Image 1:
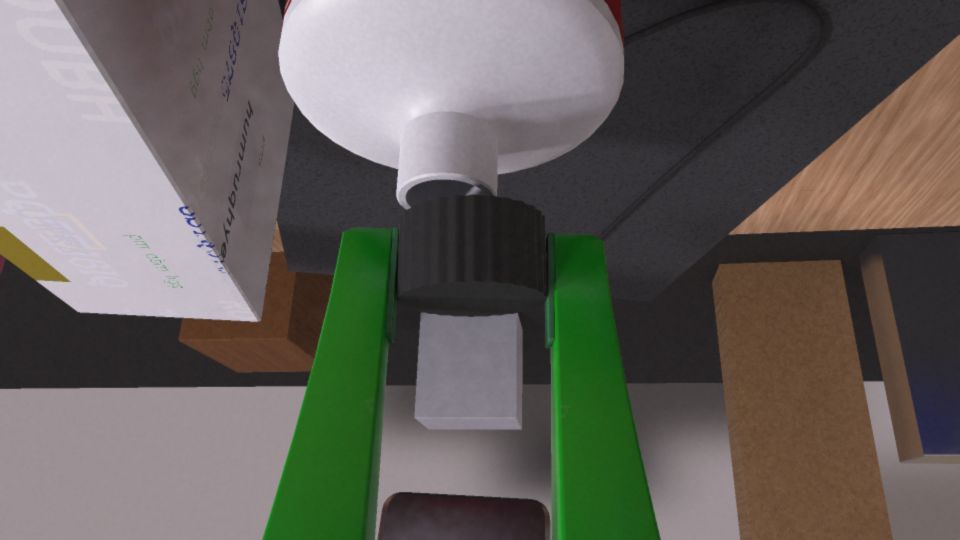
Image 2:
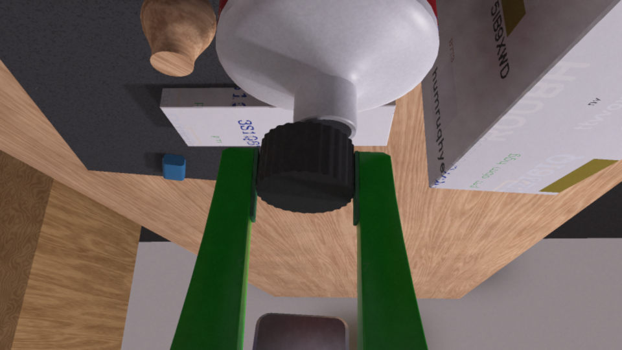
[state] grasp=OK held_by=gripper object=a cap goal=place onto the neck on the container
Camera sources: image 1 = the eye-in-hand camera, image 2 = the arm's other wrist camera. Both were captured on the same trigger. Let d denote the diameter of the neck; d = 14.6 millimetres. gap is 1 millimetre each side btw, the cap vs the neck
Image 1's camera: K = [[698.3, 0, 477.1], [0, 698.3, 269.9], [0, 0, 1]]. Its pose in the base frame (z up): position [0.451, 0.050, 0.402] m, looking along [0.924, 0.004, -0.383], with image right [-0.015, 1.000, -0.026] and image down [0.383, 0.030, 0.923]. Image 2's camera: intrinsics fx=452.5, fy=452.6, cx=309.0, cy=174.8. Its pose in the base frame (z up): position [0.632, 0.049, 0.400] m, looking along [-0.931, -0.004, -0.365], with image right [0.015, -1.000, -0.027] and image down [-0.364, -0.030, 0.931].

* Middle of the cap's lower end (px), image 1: (472, 222)
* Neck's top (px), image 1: (446, 200)
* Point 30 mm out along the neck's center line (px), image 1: (436, 406)
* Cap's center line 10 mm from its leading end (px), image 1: (472, 290)
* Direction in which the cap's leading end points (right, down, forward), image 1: [-0.01, -0.96, 0.28]
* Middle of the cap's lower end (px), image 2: (307, 147)
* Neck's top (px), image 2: (325, 132)
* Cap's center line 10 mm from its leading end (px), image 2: (304, 187)
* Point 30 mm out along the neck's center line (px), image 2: (322, 265)
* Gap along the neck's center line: 3.7 mm
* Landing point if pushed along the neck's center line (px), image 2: (308, 132)
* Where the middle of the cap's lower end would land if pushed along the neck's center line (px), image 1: (472, 198)

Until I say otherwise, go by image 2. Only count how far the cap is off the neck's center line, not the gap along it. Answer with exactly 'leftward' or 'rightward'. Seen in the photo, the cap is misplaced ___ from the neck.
leftward

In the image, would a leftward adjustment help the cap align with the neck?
No

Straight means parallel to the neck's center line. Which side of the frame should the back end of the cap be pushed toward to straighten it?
Right

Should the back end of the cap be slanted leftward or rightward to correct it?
It should be slanted rightward.

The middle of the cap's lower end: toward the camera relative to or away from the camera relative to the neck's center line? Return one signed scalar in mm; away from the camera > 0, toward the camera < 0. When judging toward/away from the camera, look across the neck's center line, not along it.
0.5

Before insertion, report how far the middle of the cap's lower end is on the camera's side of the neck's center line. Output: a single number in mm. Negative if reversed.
-0.5

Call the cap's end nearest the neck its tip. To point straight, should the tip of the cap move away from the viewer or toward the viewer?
toward

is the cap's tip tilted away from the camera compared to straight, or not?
yes

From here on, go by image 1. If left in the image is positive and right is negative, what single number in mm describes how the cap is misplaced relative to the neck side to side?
-3.8 mm

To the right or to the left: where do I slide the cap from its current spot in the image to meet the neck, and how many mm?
To the left, 3.8 mm
